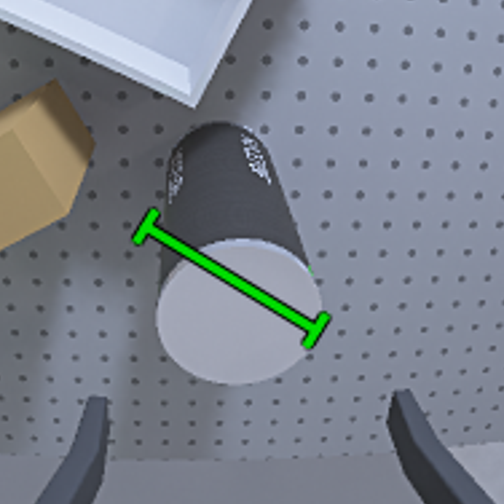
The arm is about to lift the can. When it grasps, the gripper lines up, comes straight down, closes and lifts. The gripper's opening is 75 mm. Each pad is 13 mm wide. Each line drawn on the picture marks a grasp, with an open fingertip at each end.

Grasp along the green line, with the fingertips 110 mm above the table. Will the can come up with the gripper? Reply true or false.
true
